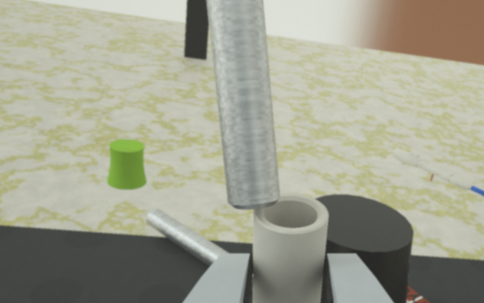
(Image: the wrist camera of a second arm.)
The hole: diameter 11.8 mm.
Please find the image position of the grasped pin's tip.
x=254, y=205
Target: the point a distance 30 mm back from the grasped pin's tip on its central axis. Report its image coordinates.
x=241, y=61
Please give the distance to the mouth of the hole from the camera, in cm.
10.9 cm
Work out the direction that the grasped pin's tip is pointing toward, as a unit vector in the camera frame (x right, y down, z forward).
[0.08, 0.98, 0.17]
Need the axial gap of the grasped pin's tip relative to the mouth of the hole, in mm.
1.8 mm
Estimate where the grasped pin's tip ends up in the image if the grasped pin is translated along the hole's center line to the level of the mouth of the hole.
x=254, y=212
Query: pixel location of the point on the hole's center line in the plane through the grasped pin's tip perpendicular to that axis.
x=291, y=204
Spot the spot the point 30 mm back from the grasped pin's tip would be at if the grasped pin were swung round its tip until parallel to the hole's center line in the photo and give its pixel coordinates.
x=255, y=66
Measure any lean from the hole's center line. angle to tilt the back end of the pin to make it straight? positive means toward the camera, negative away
+20°
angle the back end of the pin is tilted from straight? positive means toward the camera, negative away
-20°
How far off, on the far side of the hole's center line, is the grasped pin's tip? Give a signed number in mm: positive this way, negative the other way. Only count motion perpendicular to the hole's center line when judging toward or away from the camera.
-0.9
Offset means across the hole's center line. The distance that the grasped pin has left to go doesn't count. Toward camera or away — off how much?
0.9 mm toward the camera.
